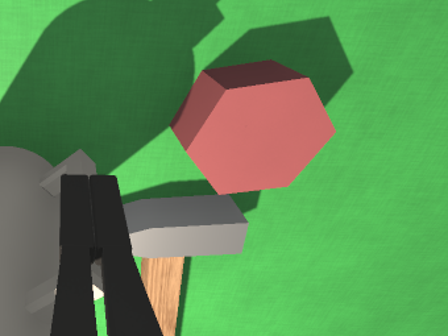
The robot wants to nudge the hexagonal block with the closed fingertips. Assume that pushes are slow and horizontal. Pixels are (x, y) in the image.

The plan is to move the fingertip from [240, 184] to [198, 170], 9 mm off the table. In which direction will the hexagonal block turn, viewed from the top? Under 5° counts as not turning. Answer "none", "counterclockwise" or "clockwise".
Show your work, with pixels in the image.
In the image, it goes mostly left.
The center of mass is at [244, 128]. Projected to the push's height, it's at [239, 123].
The push's line passes below the center of mass.
Pushing left, below the center of mass, turns it clockwise.
Answer: clockwise
